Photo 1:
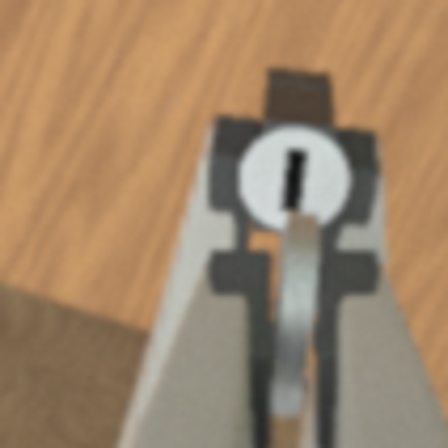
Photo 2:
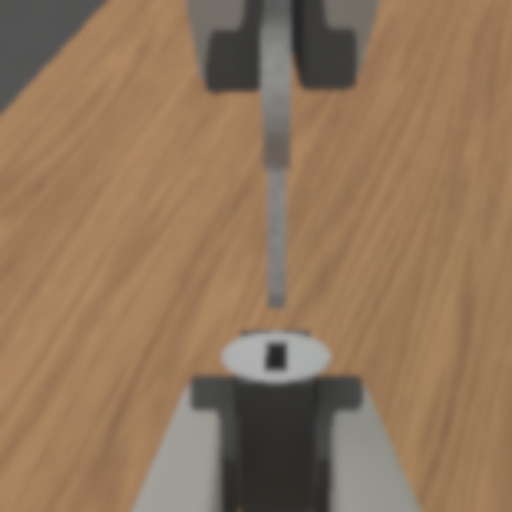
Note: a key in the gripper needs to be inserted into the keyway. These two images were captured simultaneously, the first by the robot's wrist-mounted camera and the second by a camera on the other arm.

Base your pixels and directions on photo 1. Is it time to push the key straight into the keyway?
No. Swing the key's back end 4 degrees to the far side, pivoting on its tip. Move the key 4.3 mm to the near side. Then slide it straight in.
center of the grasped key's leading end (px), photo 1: (291, 236)
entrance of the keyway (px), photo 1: (294, 180)
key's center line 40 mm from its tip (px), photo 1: (293, 349)
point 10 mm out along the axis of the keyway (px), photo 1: (294, 205)
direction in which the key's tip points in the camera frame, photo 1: [-0.02, -0.05, 1.00]
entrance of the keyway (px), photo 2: (276, 356)
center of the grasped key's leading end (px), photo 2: (277, 306)
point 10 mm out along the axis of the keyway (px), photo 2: (276, 287)
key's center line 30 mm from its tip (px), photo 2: (276, 70)
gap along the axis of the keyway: 9.3 mm
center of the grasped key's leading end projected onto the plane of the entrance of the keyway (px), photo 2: (276, 371)
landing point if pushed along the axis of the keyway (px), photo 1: (291, 211)
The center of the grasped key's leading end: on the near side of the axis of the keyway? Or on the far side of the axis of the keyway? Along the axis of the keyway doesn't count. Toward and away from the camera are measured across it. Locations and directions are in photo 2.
near side
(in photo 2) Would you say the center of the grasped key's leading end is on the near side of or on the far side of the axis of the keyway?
near side
